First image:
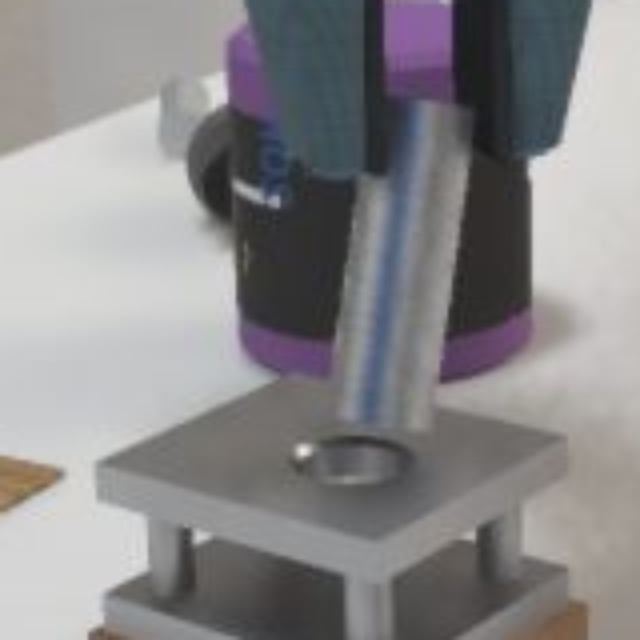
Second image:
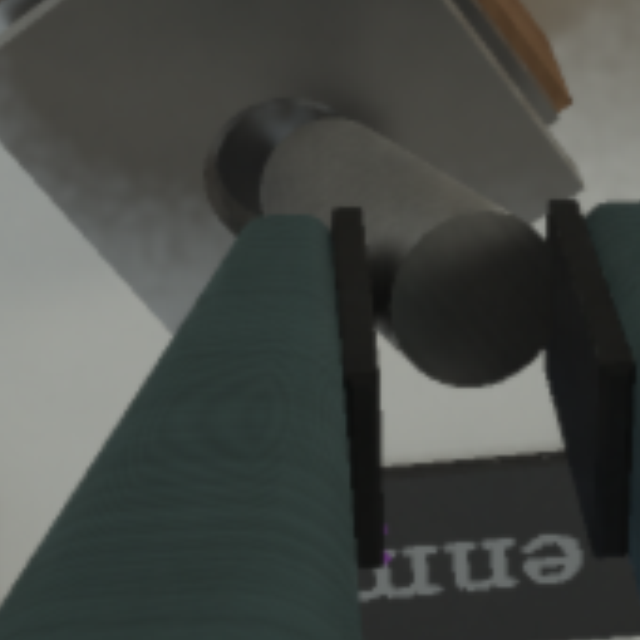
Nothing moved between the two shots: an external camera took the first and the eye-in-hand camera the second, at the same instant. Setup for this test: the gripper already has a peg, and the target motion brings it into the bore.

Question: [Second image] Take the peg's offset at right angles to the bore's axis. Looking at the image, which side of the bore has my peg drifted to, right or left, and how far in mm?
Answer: Right, 3.2 mm

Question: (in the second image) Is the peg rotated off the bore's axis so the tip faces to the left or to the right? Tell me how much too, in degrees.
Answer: 14° left

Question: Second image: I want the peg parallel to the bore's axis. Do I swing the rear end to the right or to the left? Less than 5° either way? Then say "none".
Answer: left

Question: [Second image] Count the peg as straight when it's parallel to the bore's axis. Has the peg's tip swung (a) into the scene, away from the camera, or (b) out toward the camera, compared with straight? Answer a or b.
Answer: a

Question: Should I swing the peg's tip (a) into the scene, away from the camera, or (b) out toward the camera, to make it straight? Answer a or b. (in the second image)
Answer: b
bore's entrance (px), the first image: (351, 458)
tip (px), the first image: (378, 421)
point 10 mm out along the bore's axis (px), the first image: (348, 369)
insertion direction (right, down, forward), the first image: [0.05, 0.97, 0.23]
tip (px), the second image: (330, 189)
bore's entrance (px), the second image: (288, 176)
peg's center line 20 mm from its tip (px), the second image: (407, 248)
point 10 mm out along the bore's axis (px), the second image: (290, 229)
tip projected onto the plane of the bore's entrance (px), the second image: (329, 171)
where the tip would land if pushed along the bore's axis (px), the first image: (379, 453)

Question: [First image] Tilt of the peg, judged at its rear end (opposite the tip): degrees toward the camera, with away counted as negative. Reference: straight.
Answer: -15°

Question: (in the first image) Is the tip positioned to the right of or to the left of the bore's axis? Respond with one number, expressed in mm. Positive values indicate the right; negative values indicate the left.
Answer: +3.0
